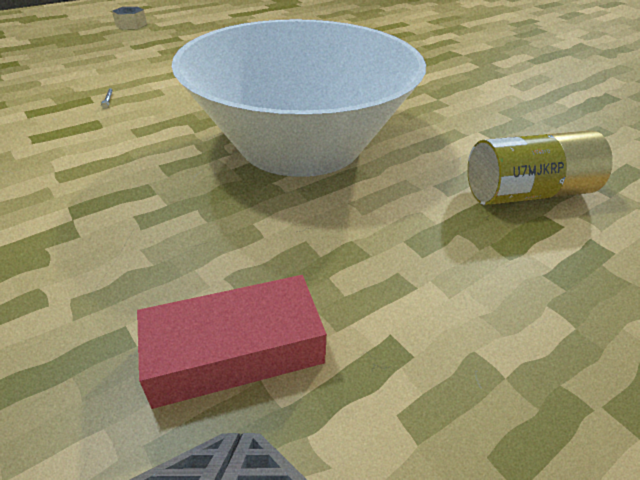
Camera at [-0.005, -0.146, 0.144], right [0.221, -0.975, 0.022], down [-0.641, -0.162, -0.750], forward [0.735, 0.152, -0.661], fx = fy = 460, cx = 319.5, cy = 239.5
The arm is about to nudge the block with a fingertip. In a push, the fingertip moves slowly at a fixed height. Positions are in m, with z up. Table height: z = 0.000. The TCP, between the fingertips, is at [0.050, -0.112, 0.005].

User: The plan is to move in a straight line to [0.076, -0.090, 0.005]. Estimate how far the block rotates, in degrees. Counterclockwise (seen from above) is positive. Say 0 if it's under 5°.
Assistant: -20

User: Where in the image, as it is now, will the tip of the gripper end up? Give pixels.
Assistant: [208, 363]

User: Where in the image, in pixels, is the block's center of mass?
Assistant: [232, 336]

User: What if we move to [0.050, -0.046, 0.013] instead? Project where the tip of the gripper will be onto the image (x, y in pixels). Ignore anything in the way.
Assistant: [37, 388]
